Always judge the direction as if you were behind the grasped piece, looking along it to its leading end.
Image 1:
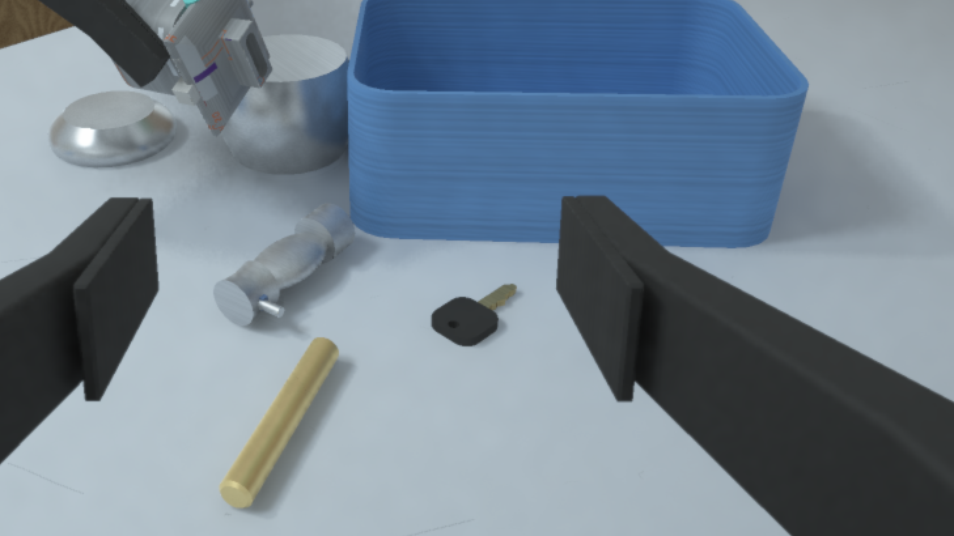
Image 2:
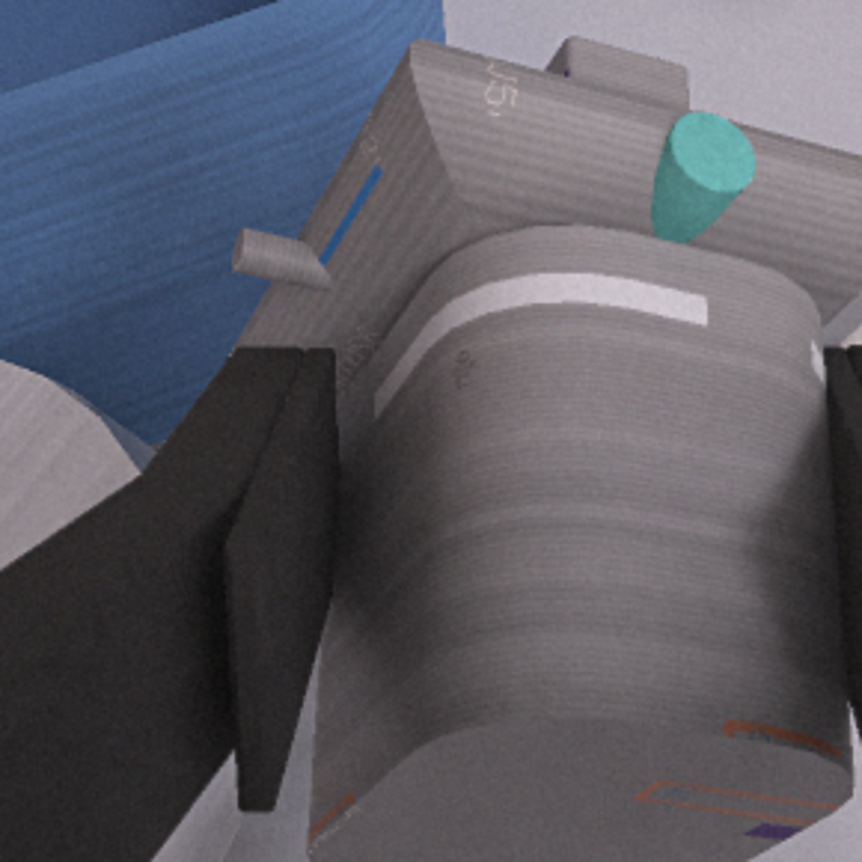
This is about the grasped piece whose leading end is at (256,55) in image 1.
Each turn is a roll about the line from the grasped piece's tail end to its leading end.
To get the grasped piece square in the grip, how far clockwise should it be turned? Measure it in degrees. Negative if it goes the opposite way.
-24
